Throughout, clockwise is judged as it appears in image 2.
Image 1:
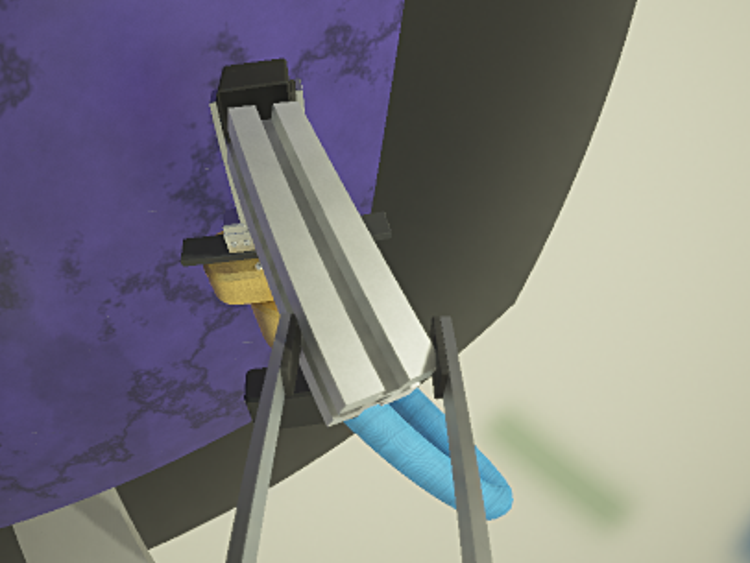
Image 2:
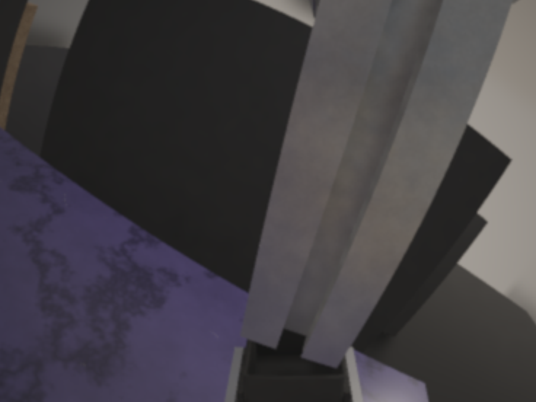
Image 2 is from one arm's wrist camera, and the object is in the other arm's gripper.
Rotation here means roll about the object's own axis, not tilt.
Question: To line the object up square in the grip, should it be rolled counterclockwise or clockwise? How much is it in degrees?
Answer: counterclockwise, 14.5°
